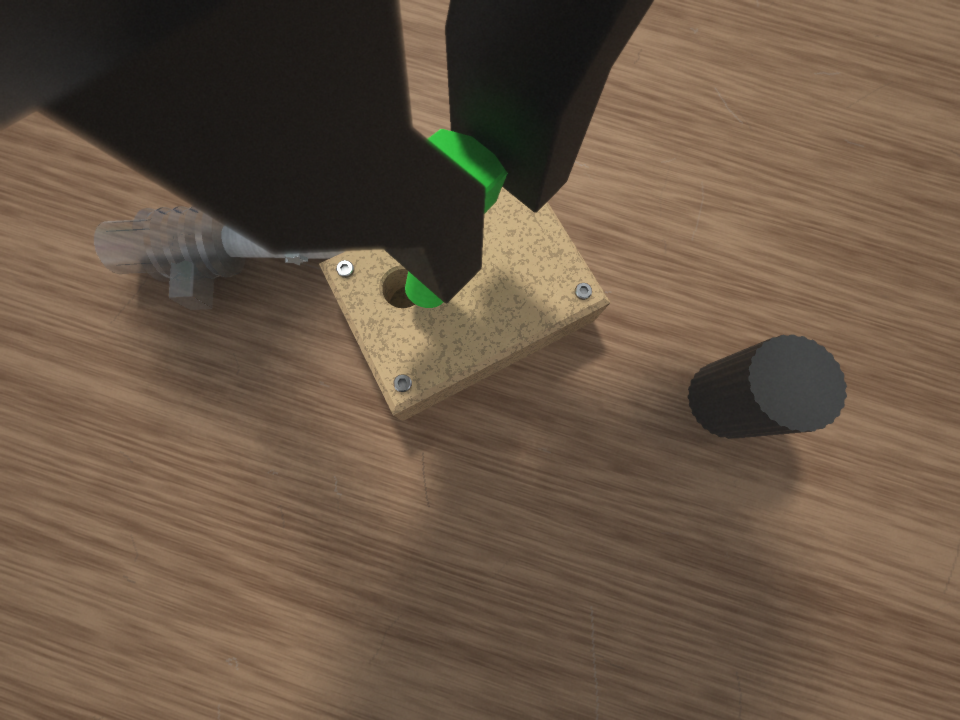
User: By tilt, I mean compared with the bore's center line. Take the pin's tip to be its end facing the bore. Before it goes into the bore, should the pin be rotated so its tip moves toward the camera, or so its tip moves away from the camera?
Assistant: It should be rotated so its tip moves away from the camera.

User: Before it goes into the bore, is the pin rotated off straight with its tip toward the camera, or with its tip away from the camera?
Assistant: It's rotated with its tip toward the camera.

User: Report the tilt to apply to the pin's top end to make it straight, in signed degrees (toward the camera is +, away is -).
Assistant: +11°

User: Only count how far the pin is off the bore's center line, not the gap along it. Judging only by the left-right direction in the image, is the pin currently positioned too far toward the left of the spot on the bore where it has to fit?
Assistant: No

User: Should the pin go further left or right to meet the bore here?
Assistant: left

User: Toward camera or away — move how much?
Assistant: 5.1 mm away from the camera.

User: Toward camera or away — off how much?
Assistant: 5.1 mm toward the camera.

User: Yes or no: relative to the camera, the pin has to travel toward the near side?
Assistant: No

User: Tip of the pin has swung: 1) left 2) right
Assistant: 1

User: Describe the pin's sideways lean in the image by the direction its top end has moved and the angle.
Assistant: Right, 18°

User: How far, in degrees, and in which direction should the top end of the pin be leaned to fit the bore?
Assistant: 18° to the left
